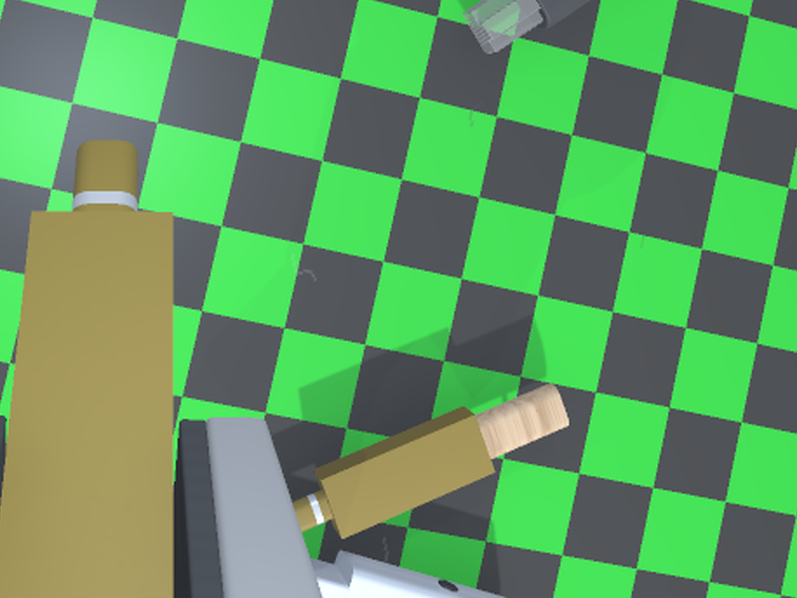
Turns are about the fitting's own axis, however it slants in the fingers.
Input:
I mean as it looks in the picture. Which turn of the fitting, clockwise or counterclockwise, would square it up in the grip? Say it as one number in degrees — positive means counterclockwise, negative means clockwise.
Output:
-3
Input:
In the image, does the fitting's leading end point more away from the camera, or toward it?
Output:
Away
